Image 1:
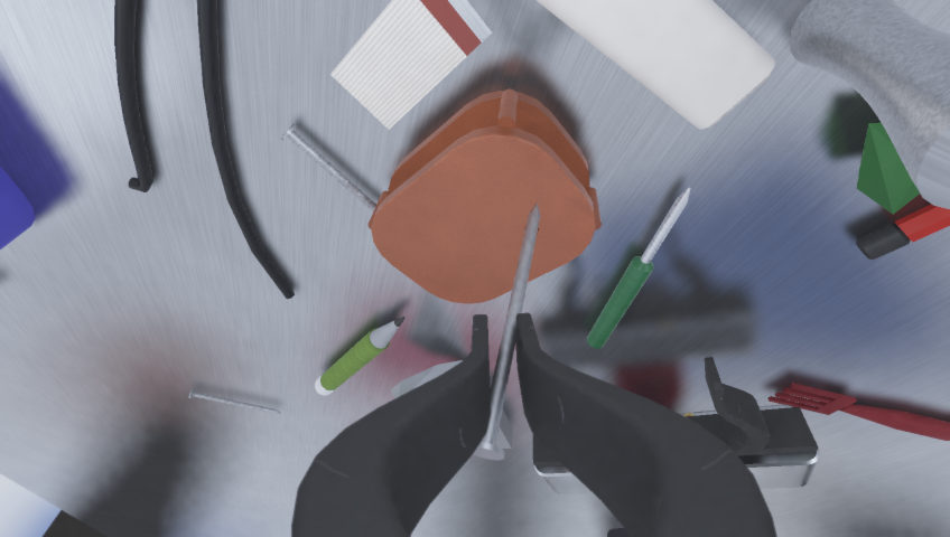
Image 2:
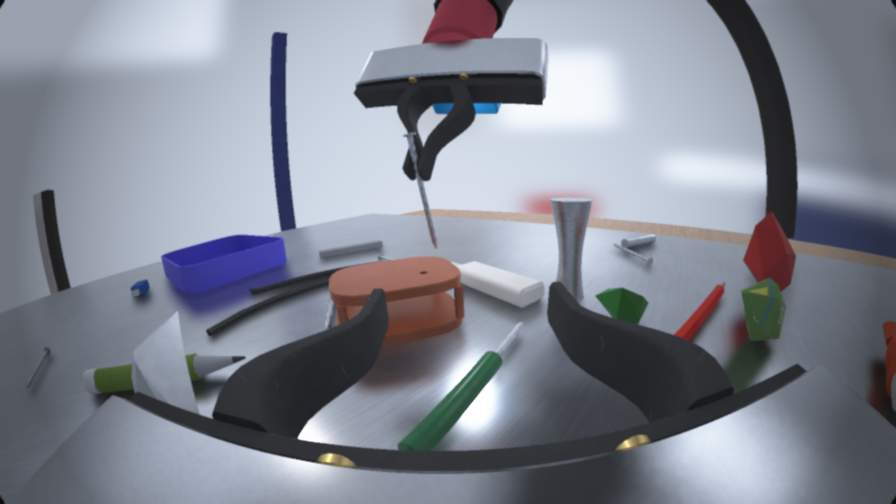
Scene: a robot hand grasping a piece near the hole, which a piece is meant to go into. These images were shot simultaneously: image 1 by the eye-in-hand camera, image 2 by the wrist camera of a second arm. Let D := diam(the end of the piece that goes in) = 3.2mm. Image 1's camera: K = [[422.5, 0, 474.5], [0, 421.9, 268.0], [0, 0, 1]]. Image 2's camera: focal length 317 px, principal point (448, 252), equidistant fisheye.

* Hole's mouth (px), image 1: (531, 229)
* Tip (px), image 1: (536, 203)
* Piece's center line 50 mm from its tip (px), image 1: (502, 367)
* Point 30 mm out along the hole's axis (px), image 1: (529, 301)
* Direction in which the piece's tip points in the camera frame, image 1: [0.23, -0.78, 0.59]
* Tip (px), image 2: (436, 248)
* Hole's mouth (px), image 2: (423, 272)
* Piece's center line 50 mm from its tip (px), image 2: (415, 163)
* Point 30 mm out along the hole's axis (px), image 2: (419, 217)
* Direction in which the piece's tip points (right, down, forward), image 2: [0.22, 0.93, 0.29]
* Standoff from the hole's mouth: 9.0 mm
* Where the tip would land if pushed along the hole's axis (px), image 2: (437, 263)
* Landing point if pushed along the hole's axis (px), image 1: (537, 184)
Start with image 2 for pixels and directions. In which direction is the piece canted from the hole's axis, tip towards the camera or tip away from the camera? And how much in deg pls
Away, 3°
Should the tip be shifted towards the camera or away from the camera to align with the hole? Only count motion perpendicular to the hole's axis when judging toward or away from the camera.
Towards
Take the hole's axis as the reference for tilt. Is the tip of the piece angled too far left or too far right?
Too far right
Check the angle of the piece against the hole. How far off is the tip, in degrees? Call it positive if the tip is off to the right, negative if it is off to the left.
+9°
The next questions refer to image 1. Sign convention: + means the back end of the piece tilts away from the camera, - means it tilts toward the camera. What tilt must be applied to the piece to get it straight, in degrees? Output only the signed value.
-6
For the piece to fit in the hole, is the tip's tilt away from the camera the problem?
No
